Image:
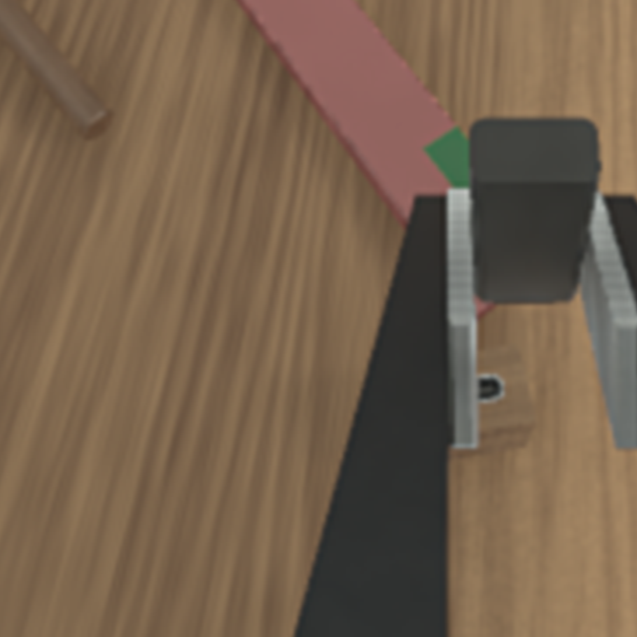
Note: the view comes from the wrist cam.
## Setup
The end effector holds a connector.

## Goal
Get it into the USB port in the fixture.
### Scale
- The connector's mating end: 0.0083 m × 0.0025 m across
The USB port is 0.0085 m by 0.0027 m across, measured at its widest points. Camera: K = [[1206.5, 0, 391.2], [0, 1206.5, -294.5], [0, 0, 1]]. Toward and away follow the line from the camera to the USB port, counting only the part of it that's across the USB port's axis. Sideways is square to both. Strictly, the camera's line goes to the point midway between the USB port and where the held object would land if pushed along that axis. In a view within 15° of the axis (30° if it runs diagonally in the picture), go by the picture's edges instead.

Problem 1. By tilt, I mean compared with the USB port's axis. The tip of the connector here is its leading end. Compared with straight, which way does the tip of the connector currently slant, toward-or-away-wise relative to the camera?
Away from the camera

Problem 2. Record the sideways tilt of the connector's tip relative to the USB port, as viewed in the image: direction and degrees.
Right, 4°

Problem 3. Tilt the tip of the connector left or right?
Left

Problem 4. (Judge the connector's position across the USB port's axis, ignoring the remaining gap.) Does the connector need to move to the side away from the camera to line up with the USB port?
Yes

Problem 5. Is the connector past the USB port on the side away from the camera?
No

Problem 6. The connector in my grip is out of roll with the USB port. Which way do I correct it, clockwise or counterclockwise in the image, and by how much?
Counterclockwise, by 11°.

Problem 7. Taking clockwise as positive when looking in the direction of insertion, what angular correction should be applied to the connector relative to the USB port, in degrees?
-11°

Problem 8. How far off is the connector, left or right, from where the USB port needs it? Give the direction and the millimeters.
2 mm right

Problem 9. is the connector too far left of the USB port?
no
